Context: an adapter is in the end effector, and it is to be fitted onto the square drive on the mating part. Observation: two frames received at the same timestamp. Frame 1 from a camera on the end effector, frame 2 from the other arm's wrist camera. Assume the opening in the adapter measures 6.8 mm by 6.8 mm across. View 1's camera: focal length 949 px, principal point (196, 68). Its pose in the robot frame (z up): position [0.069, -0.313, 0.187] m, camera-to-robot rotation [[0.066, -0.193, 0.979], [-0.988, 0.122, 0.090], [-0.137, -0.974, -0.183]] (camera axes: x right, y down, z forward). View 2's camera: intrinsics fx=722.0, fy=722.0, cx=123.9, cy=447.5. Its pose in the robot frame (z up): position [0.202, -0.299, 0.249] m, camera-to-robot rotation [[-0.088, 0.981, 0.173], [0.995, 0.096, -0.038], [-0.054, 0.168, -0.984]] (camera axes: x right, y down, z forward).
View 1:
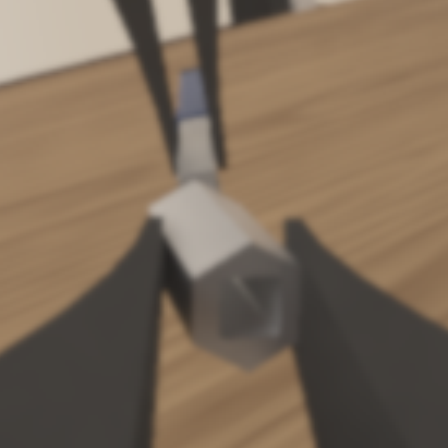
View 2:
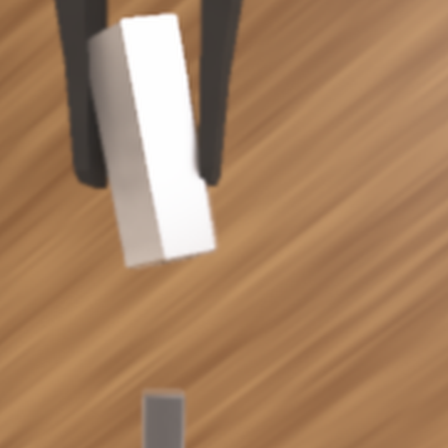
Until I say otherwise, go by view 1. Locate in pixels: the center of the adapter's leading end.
(193, 231)
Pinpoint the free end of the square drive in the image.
(200, 193)
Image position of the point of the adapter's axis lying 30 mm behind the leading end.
(250, 307)
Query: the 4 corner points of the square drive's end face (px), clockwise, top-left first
(179, 179), (214, 173), (220, 206), (186, 212)
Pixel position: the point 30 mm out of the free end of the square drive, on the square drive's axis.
(203, 247)
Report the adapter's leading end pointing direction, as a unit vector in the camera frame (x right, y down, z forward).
[-0.21, -0.11, 0.97]
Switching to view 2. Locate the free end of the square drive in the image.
(163, 391)
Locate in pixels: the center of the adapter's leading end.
(173, 260)
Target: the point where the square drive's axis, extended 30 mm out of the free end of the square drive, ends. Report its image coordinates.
(165, 180)
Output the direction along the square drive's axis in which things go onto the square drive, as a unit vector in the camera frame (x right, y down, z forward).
[0.00, 0.97, 0.25]
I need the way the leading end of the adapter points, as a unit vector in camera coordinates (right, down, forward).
[0.20, 0.96, 0.20]
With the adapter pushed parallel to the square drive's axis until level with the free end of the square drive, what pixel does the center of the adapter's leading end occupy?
(171, 390)
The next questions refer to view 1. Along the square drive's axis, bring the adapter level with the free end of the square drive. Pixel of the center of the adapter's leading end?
(192, 198)
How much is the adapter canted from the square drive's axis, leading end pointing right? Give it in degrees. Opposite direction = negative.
-11
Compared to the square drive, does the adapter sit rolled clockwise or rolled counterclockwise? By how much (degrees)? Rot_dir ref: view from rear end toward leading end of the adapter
Clockwise, 11 deg
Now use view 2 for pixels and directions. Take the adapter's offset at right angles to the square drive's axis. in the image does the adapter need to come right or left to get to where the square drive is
left
